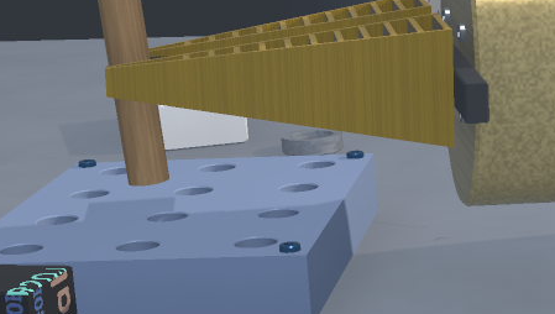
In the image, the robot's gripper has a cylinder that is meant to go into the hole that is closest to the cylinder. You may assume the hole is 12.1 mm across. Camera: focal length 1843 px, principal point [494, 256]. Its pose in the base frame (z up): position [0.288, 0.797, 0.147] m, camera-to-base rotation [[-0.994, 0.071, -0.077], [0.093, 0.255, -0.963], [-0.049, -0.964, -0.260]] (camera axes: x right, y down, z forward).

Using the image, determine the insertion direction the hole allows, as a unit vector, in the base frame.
[0.00, 0.00, -1.00]
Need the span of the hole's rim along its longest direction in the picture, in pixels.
43
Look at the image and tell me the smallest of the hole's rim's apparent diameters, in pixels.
10
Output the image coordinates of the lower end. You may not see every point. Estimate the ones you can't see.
[149, 180]
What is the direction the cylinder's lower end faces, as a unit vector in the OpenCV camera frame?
[0.11, 0.96, 0.27]
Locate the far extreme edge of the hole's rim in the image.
[137, 240]
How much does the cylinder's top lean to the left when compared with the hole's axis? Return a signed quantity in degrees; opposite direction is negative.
3
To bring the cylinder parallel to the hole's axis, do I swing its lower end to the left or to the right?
Left
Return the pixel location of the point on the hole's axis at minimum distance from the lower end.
[130, 176]
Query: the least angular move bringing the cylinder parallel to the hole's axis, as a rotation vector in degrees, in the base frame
[1, -3, 0]
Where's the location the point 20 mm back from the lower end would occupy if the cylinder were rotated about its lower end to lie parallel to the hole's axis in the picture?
[141, 109]
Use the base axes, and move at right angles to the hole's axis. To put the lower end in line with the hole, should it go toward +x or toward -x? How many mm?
5.8 mm +x
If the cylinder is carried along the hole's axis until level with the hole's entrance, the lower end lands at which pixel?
[156, 251]
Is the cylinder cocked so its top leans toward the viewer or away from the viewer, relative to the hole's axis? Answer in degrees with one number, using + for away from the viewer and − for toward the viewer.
0
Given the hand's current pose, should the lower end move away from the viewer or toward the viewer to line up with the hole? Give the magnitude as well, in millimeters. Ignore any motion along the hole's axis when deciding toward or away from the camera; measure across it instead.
8.4 mm away
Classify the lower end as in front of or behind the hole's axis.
In front
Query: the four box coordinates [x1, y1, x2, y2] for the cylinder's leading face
[128, 175, 169, 186]
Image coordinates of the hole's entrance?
[137, 245]
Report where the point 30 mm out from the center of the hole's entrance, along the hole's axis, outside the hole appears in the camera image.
[126, 140]
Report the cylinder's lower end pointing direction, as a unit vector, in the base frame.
[-0.06, -0.01, -1.00]
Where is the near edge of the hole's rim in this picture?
[138, 250]
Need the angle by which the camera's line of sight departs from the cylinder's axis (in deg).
78
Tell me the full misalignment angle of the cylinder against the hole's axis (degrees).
3
